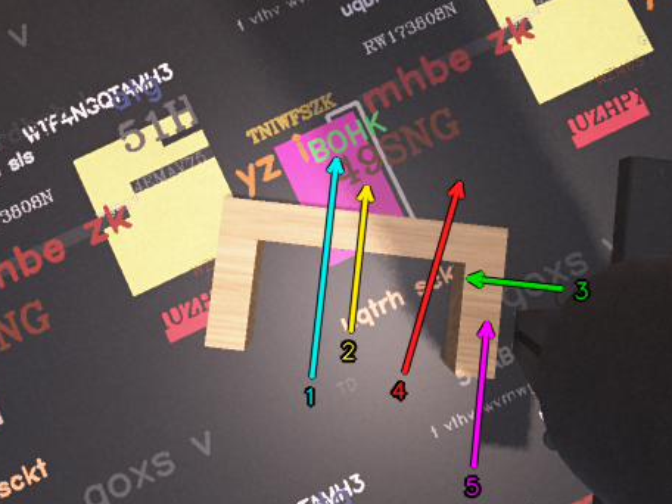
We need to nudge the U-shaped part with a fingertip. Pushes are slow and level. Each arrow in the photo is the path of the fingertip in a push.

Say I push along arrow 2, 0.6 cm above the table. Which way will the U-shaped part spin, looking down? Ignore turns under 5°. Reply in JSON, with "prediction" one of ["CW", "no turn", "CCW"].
{"prediction": "no turn"}
